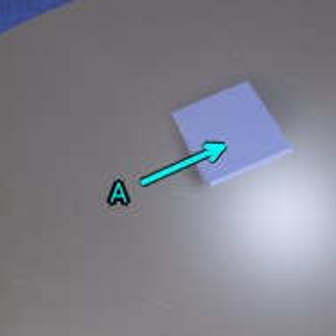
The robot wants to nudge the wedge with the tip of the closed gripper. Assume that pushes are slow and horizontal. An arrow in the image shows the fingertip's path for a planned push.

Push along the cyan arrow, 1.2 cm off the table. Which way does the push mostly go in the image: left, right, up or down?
right

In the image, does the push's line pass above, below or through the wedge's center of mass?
Through it

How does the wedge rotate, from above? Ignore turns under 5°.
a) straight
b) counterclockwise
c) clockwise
a
